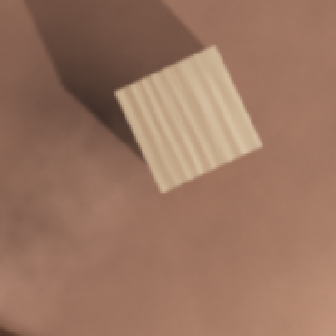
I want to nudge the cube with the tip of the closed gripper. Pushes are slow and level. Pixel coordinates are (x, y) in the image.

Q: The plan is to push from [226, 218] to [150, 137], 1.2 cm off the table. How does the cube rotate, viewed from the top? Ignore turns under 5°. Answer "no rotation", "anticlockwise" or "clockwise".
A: clockwise
